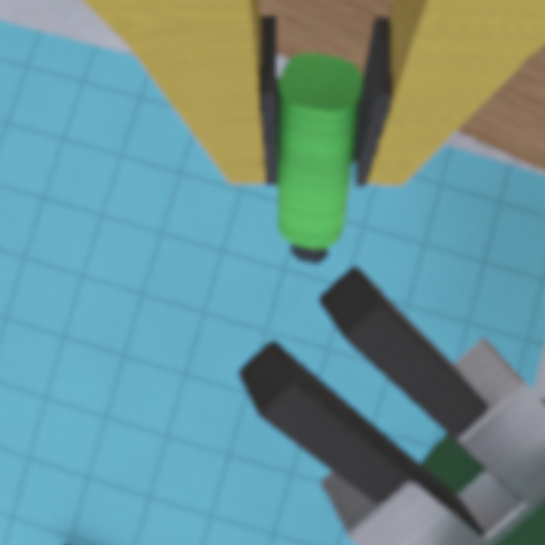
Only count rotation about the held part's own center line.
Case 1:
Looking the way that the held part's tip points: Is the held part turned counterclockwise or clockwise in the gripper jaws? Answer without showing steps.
Clockwise
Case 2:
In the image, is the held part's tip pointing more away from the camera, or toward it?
Away
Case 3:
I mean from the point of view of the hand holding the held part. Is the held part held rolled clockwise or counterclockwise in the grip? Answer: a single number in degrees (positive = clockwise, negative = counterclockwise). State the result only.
12
